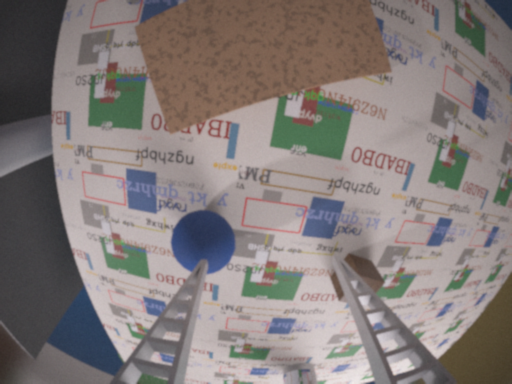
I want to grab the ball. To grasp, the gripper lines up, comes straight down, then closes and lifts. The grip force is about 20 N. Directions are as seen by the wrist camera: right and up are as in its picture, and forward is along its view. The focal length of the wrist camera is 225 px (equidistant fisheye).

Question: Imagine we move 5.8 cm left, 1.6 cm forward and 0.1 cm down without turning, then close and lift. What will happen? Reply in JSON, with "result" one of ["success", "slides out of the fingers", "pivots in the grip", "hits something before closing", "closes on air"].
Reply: {"result": "slides out of the fingers"}

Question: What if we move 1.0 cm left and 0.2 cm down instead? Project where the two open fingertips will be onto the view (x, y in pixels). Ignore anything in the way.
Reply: [195, 265] and [320, 262]

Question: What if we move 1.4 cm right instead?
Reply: [226, 263] and [349, 257]

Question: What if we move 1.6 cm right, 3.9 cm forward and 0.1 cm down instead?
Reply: [233, 252] and [334, 247]

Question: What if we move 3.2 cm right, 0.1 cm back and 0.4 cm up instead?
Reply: [249, 260] and [369, 251]
